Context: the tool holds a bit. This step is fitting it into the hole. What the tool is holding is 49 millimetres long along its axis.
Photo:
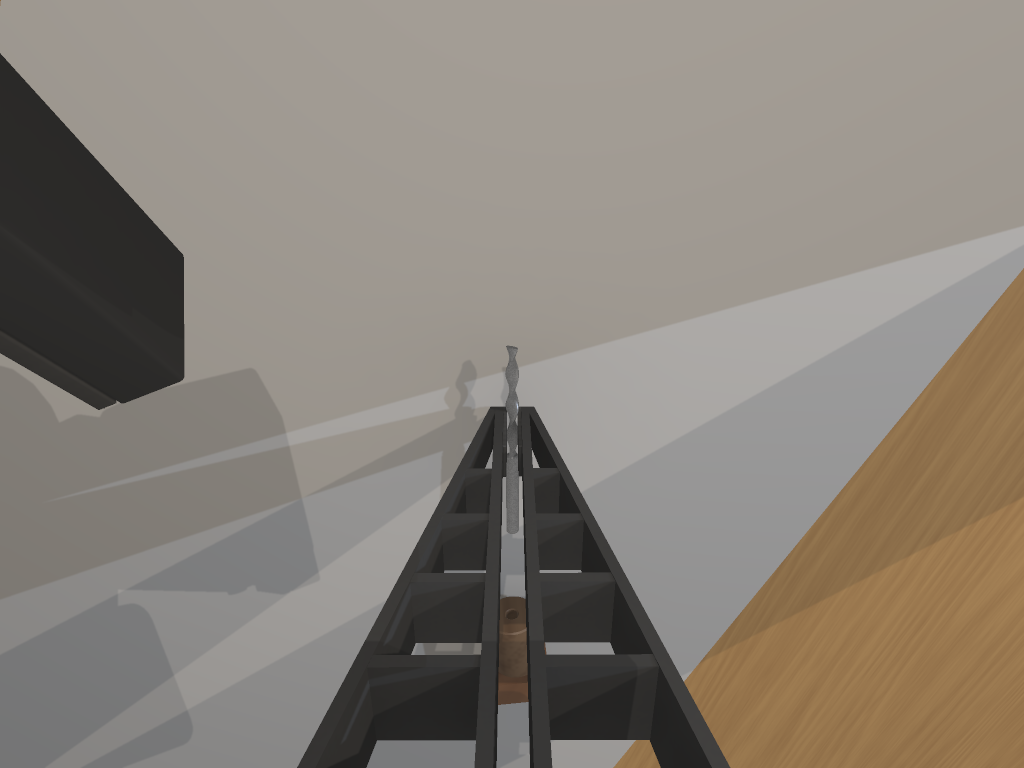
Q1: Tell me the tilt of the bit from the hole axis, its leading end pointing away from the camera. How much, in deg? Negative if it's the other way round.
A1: -3
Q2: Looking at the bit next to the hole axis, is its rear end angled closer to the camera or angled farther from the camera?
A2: farther
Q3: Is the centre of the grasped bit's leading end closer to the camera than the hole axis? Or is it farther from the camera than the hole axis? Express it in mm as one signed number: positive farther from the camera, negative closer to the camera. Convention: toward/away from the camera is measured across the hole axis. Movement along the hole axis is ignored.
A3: -1.6
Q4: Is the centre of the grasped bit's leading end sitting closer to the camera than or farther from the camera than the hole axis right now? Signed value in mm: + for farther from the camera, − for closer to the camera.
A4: -1.6
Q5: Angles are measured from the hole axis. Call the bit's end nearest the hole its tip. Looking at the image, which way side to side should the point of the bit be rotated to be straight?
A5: Right
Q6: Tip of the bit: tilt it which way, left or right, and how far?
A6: 4° to the right
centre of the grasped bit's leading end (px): (512, 531)
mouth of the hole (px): (511, 614)
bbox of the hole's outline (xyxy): [505, 609, 517, 618]
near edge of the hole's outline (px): (512, 618)
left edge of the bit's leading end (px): (506, 531)
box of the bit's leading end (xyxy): [506, 527, 518, 534]
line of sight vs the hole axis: 43 degrees
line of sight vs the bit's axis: 53 degrees
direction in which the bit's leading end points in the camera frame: [0.00, 0.92, 0.40]
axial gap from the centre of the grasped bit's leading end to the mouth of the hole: 30.1 mm
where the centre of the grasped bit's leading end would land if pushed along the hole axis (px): (520, 617)
